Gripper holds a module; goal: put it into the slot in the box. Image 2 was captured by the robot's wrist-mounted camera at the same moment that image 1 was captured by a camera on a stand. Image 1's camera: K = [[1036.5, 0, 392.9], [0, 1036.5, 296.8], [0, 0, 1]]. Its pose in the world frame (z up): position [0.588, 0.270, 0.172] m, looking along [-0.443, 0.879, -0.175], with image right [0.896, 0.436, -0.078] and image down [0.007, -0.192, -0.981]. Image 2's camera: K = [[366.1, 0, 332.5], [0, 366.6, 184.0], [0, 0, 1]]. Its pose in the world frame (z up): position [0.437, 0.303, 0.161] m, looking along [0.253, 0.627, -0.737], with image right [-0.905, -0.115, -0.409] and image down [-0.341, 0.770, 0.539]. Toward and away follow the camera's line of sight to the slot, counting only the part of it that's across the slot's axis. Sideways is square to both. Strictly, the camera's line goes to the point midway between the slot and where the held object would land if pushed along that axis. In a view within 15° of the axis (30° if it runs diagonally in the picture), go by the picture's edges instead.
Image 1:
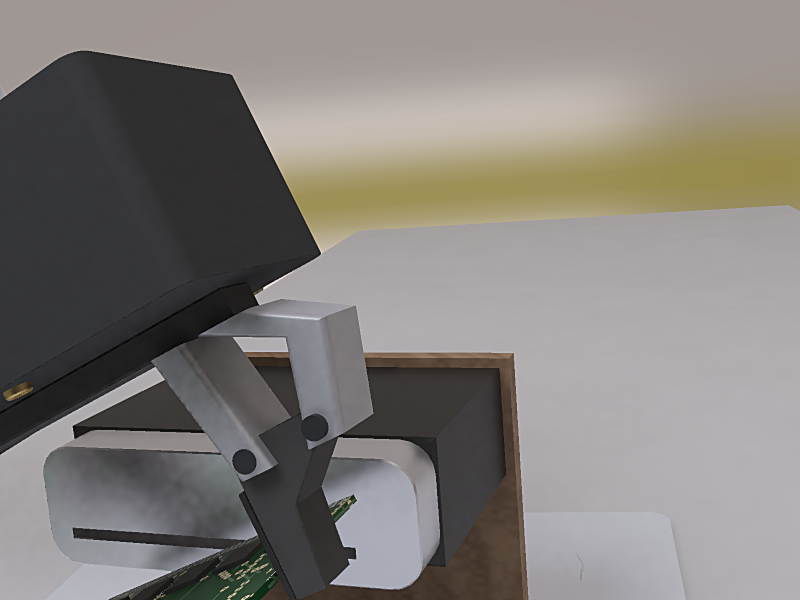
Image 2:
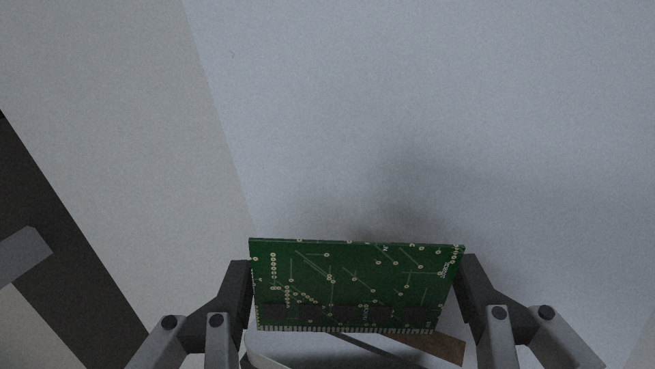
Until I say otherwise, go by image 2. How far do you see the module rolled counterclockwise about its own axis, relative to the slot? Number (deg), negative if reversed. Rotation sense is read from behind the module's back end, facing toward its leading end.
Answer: 25

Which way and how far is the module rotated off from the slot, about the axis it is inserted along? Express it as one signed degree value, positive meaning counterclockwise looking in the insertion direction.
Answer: +25°

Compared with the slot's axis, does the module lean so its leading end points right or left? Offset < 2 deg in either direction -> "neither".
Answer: left

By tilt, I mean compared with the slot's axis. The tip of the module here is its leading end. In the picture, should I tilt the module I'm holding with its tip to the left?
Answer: No

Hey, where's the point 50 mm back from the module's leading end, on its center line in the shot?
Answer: [357, 247]

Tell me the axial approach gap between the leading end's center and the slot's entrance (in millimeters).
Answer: 9.2 mm

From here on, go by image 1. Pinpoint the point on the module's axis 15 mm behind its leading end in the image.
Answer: [189, 584]

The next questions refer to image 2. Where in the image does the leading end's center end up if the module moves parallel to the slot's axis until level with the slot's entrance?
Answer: [345, 343]

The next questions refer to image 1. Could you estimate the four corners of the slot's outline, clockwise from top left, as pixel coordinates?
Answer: [76, 528], [350, 548], [351, 557], [77, 537]

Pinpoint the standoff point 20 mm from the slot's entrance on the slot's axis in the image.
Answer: [162, 579]

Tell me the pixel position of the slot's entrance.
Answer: [207, 542]

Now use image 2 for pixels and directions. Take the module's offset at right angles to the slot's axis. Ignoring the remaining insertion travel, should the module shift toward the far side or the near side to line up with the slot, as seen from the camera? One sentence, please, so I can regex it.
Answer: It should shift toward the near side.

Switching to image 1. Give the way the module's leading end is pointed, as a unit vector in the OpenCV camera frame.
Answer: [0.36, -0.23, 0.90]

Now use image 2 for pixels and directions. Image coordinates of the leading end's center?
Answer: [345, 331]

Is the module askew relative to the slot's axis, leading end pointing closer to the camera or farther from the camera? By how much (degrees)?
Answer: closer, 1 deg

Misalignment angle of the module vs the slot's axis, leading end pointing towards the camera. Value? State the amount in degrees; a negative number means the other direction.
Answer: 1

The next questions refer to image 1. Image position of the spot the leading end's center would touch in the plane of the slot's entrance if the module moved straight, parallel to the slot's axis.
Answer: [244, 536]

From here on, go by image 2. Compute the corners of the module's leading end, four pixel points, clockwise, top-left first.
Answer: [261, 327], [428, 331], [429, 334], [261, 331]

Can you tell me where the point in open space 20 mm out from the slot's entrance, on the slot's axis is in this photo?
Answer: [371, 320]

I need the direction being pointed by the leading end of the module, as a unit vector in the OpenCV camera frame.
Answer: [-0.06, 0.81, 0.58]

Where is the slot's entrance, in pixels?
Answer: [368, 347]

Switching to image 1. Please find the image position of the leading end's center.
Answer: [225, 552]

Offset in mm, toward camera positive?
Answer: 9.4 mm

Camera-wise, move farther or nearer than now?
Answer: Farther
